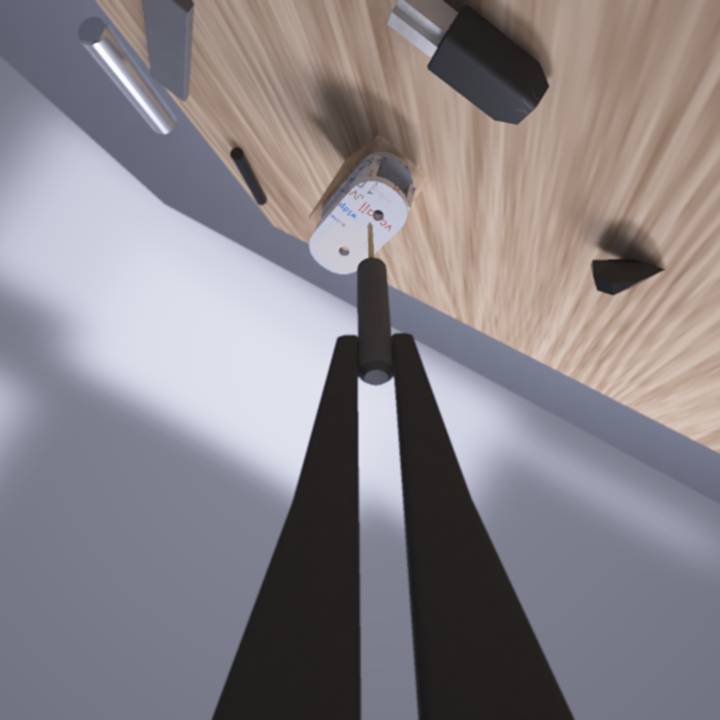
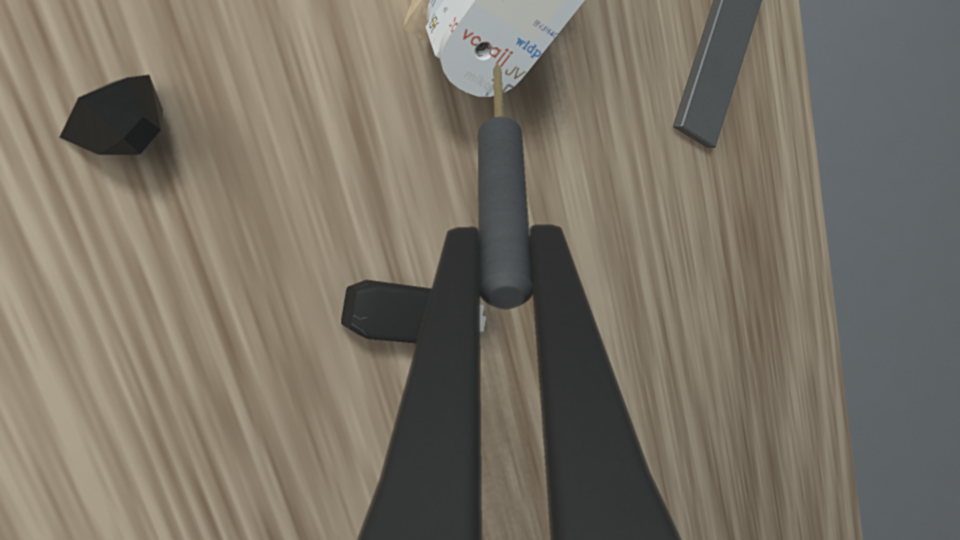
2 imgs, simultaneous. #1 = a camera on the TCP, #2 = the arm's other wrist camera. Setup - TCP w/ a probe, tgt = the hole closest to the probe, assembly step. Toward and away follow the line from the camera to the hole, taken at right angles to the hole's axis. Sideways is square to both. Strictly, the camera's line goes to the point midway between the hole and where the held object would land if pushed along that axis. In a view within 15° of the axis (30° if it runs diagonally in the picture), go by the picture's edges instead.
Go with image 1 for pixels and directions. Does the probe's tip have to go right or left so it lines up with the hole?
right
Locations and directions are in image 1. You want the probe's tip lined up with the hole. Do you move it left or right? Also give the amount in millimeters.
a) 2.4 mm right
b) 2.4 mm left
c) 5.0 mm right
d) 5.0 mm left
a
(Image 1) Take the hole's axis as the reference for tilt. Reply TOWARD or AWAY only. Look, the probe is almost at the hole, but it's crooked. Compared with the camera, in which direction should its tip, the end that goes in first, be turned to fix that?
TOWARD
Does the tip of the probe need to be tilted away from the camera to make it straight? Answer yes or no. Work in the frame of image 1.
no
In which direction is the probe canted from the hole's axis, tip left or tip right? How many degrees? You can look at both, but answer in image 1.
left, 11°
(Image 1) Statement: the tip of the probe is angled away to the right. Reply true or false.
false
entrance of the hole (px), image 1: (378, 215)
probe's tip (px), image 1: (369, 221)
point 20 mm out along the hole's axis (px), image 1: (369, 242)
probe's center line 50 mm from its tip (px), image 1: (373, 299)
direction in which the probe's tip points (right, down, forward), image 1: [-0.01, -0.72, 0.69]
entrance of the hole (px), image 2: (483, 50)
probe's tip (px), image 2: (497, 63)
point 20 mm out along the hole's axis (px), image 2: (499, 89)
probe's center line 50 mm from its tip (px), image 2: (501, 180)
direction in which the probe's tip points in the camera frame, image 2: [-0.01, -0.72, 0.69]
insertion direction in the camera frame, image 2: [-0.21, -0.69, 0.69]
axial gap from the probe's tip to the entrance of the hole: 6.4 mm
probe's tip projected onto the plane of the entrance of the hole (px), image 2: (492, 51)
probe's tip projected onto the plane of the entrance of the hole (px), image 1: (372, 213)
